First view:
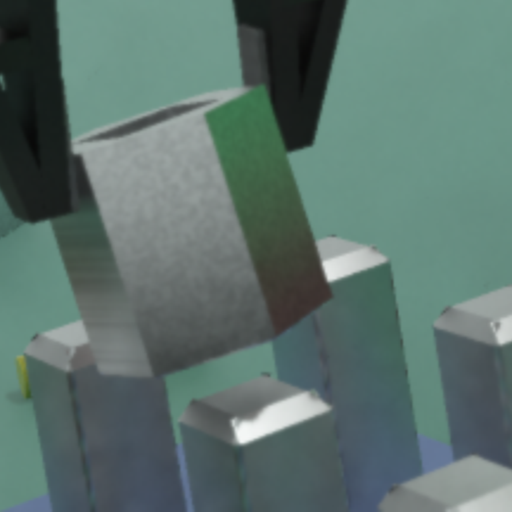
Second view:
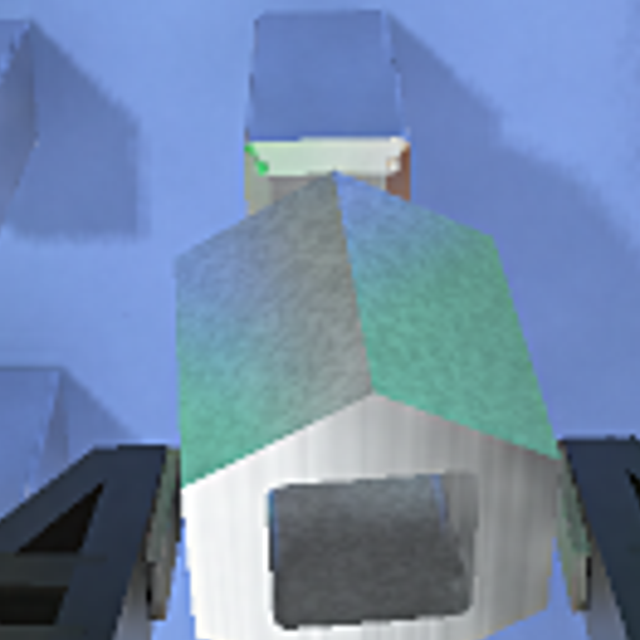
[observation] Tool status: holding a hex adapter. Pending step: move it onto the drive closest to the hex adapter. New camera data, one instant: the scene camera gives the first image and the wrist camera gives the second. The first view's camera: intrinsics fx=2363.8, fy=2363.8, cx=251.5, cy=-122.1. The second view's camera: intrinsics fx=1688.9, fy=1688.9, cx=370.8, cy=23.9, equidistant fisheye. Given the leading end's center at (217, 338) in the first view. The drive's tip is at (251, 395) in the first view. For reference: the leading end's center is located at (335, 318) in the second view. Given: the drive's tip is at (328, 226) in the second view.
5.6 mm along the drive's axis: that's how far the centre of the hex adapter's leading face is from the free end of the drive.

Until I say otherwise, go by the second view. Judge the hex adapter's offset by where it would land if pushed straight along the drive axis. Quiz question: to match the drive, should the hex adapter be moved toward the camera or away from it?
Toward it
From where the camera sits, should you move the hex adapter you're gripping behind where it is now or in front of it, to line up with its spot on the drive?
In front
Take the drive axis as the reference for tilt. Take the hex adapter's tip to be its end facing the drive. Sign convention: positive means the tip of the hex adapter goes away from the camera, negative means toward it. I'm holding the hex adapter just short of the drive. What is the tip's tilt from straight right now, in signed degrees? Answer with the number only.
-10
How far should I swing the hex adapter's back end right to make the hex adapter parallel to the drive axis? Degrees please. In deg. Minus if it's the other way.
-4
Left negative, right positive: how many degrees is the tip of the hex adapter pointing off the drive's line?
-4°
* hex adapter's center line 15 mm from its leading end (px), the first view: (174, 206)
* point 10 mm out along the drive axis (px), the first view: (236, 306)
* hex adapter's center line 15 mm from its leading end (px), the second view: (357, 452)
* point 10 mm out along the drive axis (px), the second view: (331, 283)
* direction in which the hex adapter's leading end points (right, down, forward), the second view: [-0.11, -0.46, 0.88]
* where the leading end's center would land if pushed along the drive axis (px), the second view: (334, 286)
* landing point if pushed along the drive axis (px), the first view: (225, 386)
